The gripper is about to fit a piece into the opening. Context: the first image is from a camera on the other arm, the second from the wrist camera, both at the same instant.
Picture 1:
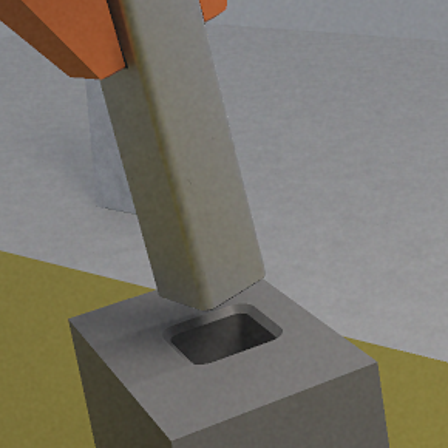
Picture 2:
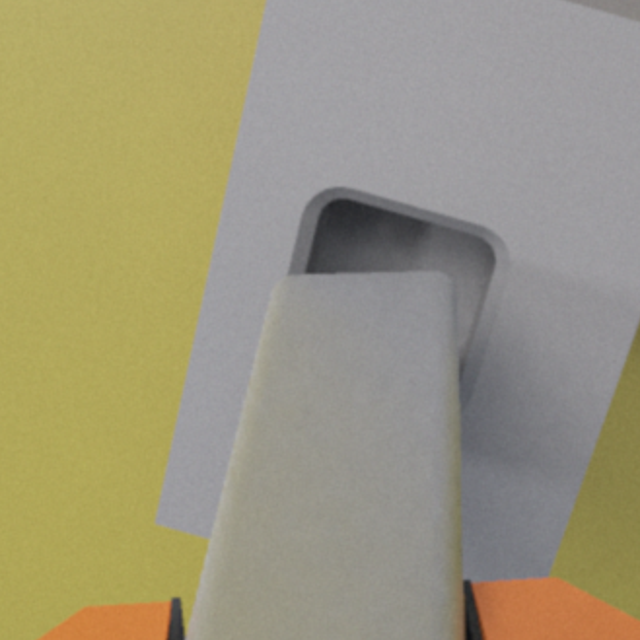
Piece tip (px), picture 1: (212, 285)
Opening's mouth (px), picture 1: (221, 332)
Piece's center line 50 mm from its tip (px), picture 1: (157, 74)
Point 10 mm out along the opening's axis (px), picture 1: (214, 291)
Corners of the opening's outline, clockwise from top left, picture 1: (165, 331), (242, 304), (279, 334), (198, 363)
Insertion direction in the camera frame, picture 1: [0.15, 0.95, 0.27]
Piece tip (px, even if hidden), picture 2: (366, 360)
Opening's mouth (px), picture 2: (388, 308)
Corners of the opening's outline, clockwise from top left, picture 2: (322, 195), (501, 247), (451, 414), (280, 366)
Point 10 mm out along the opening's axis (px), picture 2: (378, 340)
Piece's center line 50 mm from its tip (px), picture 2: (342, 599)
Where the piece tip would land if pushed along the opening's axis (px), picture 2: (377, 326)
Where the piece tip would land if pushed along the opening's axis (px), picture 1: (220, 328)
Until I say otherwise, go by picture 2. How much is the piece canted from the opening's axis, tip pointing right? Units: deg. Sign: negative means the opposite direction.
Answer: -4
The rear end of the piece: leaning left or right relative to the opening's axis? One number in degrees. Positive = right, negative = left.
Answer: 4
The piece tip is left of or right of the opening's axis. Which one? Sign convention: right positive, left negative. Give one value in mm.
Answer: -1
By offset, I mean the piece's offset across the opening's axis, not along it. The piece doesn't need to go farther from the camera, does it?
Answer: No, it doesn't.
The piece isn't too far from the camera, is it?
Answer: Yes, it is.
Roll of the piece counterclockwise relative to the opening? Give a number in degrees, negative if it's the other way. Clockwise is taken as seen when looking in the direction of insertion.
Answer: 17
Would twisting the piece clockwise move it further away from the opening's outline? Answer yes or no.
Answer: No
